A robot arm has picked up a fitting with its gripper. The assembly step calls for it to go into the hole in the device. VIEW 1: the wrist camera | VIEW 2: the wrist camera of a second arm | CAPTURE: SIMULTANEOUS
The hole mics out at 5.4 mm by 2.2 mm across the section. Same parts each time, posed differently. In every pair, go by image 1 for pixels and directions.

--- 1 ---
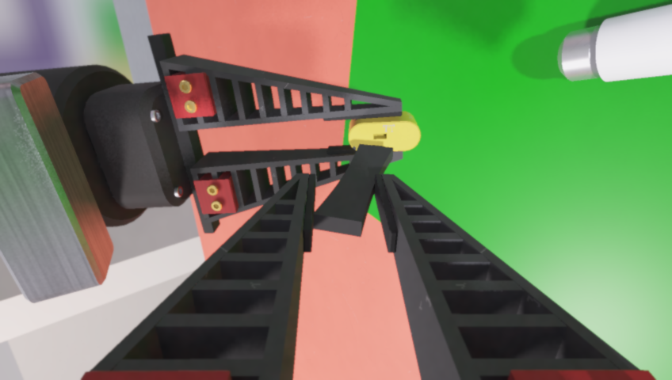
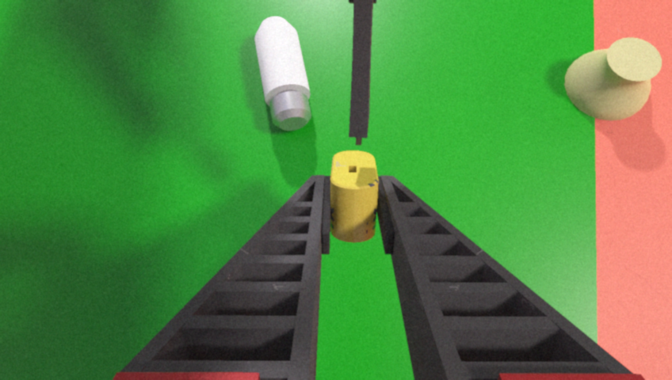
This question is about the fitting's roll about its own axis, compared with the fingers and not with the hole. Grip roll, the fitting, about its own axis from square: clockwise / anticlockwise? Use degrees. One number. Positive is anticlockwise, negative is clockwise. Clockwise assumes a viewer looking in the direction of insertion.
0

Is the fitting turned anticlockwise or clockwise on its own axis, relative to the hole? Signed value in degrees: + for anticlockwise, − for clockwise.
-4

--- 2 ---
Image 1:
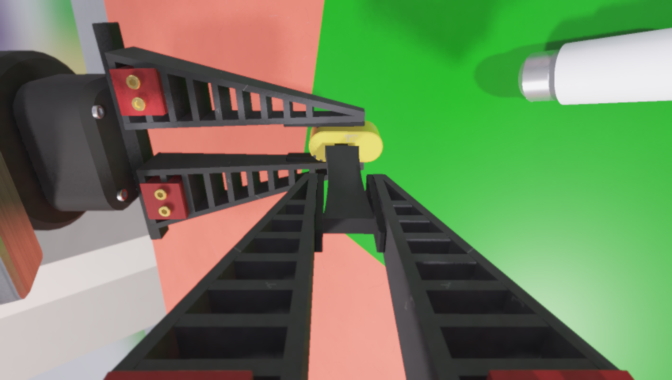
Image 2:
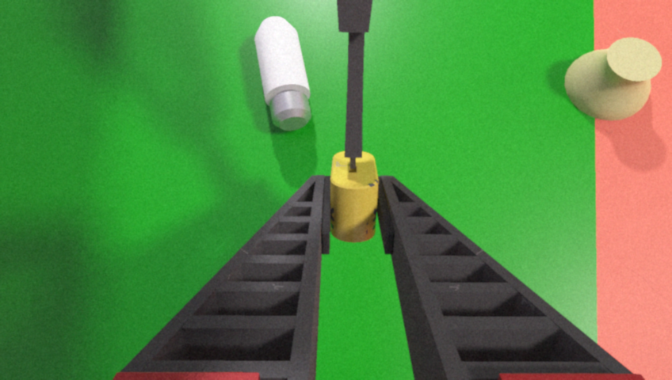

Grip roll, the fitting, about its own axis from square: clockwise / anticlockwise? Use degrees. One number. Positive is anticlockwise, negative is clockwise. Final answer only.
0

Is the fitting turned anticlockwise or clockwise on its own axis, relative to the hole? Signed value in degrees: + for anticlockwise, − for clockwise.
0
